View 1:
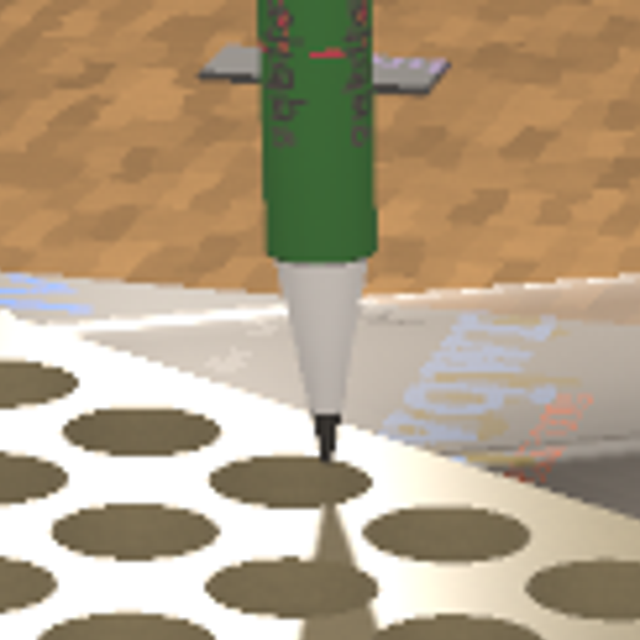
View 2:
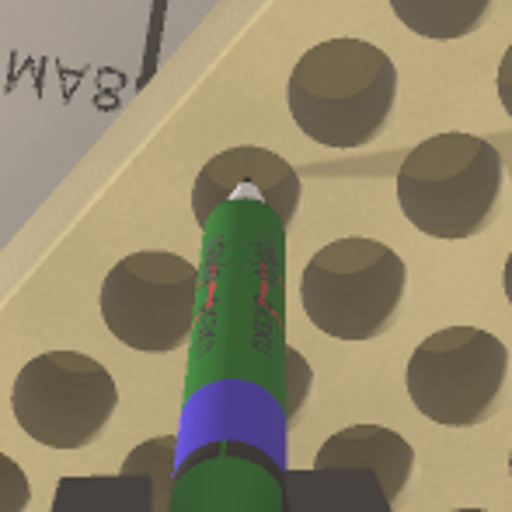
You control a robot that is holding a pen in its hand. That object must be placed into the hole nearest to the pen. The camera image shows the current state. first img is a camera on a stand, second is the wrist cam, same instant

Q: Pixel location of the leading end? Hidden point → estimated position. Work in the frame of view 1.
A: (327, 462)
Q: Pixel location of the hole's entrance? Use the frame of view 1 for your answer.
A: (290, 481)
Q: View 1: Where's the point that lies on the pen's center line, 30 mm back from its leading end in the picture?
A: (317, 120)
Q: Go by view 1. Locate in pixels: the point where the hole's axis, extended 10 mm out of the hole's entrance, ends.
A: (290, 370)
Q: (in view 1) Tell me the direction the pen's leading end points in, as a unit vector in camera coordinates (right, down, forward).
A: [0.01, 0.89, 0.45]
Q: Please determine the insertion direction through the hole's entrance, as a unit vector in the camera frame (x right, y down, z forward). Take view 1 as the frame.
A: [-0.03, 0.88, 0.47]
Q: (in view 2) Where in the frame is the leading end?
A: (247, 180)
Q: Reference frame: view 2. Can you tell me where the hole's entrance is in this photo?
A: (247, 199)
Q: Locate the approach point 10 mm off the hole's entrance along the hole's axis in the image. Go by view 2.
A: (247, 225)
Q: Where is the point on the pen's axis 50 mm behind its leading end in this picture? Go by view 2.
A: (237, 357)
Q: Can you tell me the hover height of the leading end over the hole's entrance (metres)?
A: 0.002 m
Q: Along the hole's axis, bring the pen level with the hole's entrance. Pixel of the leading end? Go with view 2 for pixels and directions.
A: (247, 175)
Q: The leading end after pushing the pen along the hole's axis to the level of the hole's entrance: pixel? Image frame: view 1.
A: (327, 482)
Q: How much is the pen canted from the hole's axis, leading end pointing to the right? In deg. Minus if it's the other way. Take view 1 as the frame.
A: +2
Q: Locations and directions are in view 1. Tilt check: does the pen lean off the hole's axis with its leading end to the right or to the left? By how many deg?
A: Right, 2°
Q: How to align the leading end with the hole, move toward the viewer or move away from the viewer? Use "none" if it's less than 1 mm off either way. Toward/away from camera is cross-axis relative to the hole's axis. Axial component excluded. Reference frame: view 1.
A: none
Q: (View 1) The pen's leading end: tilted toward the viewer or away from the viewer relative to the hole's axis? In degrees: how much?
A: Toward, 1°
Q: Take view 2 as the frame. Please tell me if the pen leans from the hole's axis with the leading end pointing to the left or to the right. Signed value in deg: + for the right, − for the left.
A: +1
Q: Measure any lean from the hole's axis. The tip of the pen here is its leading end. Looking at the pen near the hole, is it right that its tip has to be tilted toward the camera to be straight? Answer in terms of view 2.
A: No
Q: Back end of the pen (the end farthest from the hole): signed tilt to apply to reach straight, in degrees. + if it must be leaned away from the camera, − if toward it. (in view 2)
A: -2°
